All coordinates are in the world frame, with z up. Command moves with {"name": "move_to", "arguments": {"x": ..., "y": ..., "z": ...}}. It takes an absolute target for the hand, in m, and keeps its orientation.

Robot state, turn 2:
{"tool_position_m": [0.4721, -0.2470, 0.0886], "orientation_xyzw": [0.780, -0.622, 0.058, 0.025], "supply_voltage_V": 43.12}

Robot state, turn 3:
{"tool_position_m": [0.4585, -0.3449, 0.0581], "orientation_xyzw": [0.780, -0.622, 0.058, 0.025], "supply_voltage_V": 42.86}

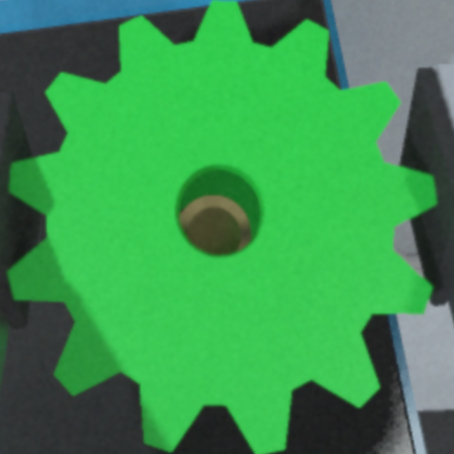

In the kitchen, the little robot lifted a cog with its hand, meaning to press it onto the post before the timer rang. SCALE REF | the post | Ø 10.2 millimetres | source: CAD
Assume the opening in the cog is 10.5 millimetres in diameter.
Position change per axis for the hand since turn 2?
[-0.0136, -0.0979, -0.0305]

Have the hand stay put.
{"name": "move_to", "arguments": {"x": 0.4585, "y": -0.3449, "z": 0.0581}}
